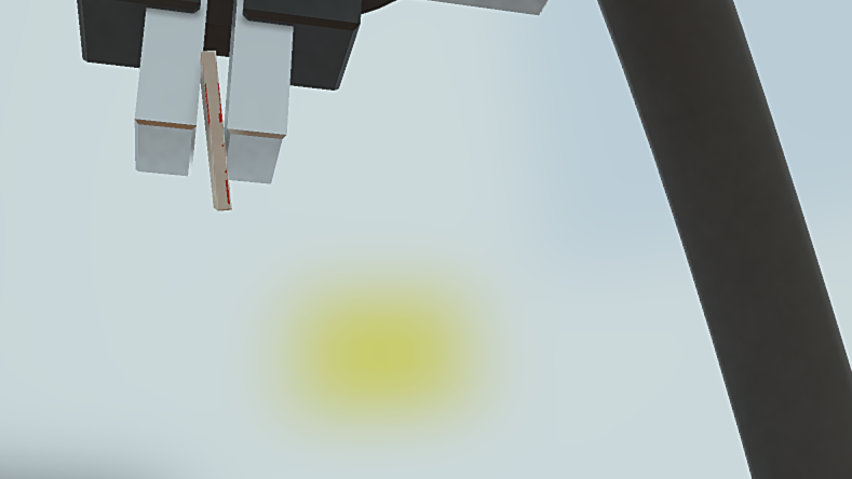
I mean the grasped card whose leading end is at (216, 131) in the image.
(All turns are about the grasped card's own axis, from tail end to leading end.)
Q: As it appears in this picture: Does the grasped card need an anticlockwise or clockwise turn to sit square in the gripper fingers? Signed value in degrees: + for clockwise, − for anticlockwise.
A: 10.7
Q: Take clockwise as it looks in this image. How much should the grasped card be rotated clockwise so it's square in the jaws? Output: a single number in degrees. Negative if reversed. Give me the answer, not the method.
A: 10.7
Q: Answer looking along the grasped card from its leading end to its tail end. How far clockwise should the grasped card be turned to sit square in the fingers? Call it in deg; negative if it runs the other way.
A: 10.7
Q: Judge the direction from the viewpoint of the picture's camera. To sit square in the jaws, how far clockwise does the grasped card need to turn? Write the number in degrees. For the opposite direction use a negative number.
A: 10.7
